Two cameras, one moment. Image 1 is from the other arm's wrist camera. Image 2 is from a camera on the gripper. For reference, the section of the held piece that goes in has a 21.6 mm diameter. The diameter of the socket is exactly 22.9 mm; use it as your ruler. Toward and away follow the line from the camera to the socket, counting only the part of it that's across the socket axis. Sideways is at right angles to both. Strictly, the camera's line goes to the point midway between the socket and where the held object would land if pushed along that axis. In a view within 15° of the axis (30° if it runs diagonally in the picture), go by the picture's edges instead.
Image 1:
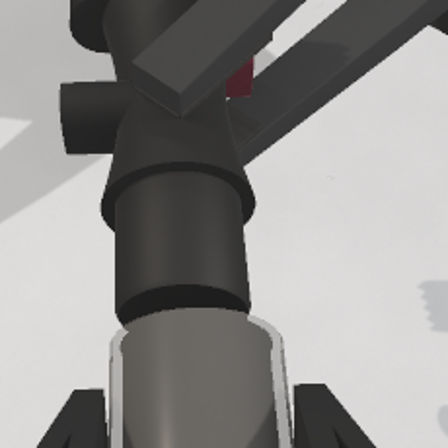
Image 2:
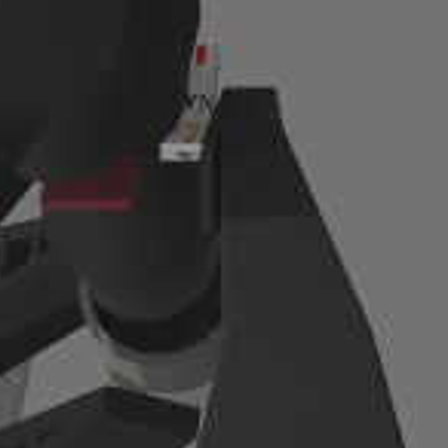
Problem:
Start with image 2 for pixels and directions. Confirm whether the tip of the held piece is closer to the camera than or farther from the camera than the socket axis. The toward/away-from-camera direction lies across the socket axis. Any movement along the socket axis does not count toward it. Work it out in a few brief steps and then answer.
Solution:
Image 2: tip at (152, 252), socket at (165, 276)
Image 1: tip at (182, 315), socket at (195, 348)
Let g be the gap along the axis, d the offset away from image 2's camera, and s the offset to the right in image 2
s ≈ -0.9 mm
In image 2 it looks 4.0 mm out along the axis: 0.38 g + 0.93 d + 0.01 s = 4.0
In image 1 it looks 5.1 mm out along the axis: 0.9 g + 0.17 d - 0.39 s = 5.1
Solving: g = 4.8 mm, d = 2.3 mm
So: farther
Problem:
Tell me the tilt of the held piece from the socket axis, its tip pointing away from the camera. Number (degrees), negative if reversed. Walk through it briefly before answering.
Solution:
Tip at (152, 252)
50 mm back along its center line: (105, 89)
If it were straight, that would be at (107, 93)
The difference has a component of 4.2 px farther from the camera
At about 6.91 px/mm, that's 4.2 / 6.91 = 0.6 mm
Its tail end leans asin(0.6 / 50) = 1° that way, so its tip points closer to the camera
So: -1
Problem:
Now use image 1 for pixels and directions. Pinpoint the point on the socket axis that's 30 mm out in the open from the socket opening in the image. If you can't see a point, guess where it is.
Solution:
(188, 192)
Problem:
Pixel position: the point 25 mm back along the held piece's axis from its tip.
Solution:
(176, 187)
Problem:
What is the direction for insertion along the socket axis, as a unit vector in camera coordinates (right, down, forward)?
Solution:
[-0.01, 0.82, -0.58]
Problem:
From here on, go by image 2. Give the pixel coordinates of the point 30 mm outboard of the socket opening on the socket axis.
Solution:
(142, 193)
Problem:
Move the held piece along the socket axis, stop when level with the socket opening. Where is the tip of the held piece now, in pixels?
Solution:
(155, 264)
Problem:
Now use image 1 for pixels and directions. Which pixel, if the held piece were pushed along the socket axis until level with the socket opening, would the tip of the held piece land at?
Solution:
(184, 343)
